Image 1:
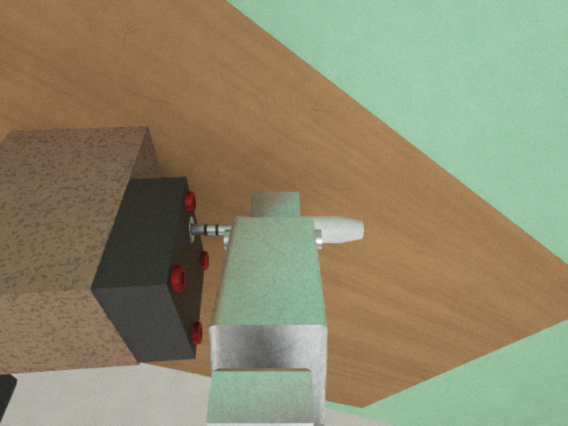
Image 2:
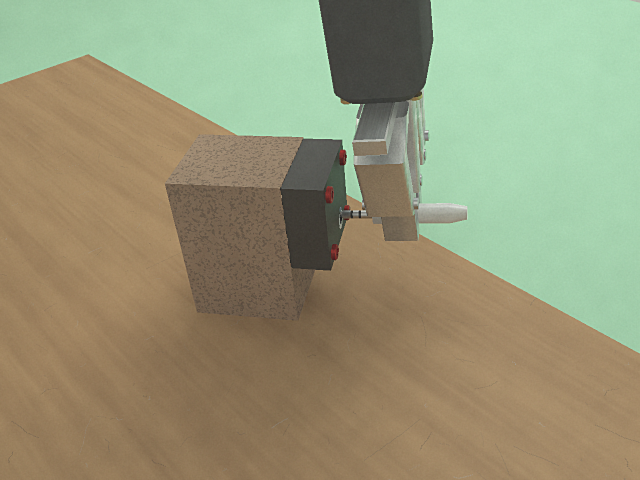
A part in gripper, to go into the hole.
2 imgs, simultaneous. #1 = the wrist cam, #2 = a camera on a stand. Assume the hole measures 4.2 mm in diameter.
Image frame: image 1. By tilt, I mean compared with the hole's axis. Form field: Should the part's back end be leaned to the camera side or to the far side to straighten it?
The back end should be leaned 3° to the far side.
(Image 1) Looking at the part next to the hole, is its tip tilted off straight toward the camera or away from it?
Its tip is tilted off away from the camera.
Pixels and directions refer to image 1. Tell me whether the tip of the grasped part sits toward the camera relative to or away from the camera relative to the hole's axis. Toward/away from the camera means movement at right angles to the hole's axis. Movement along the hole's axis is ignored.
Toward
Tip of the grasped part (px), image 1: (191, 229)
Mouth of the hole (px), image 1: (191, 229)
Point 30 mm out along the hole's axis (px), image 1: (286, 224)
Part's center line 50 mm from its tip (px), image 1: (352, 229)
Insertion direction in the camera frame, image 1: [-1.00, 0.05, -0.05]
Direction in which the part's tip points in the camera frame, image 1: [-1.00, 0.00, 0.00]
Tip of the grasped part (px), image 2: (341, 214)
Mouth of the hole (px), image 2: (340, 219)
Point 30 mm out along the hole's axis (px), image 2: (410, 222)
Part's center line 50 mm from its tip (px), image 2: (460, 213)
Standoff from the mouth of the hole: 0.0002 m
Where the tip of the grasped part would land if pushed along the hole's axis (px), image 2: (341, 214)
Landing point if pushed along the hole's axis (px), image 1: (190, 229)
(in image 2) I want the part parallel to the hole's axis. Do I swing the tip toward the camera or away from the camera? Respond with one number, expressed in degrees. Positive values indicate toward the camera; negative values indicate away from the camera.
2
